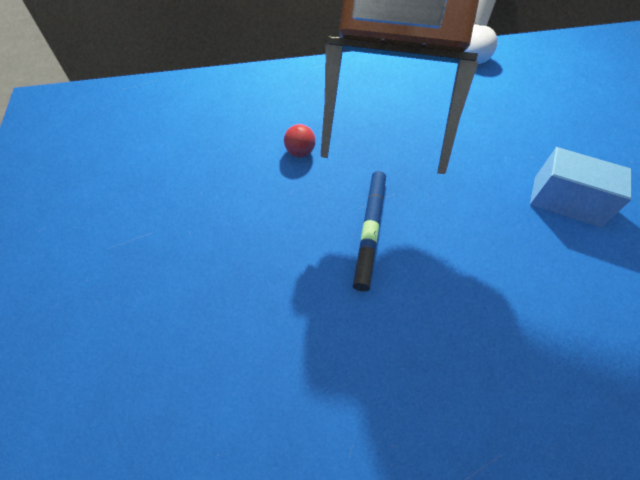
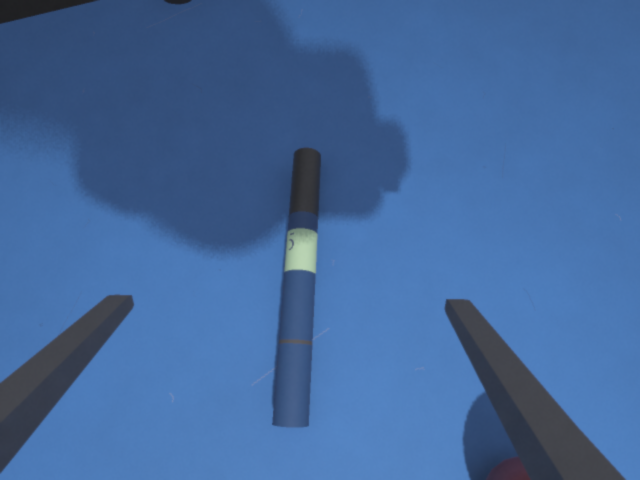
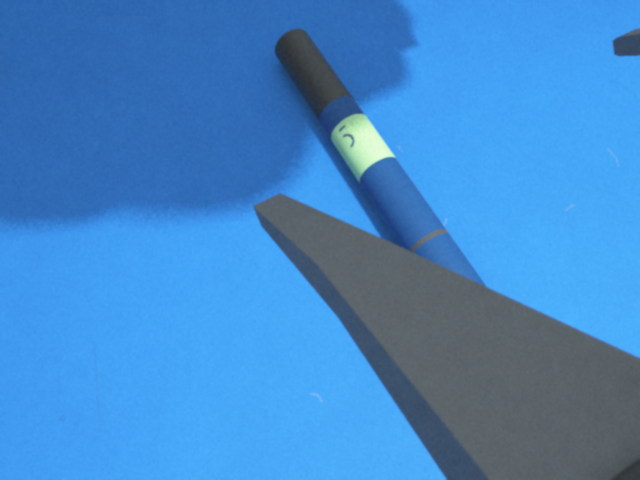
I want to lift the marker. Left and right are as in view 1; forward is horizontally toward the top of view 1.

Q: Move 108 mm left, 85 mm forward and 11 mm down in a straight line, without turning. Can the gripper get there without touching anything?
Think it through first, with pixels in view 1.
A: Path of the gripper's tip: [381, 165] to [272, 113]
Height above the table: 67 mm to 56 mm
Nothing is in the way.
Answer: Yes.
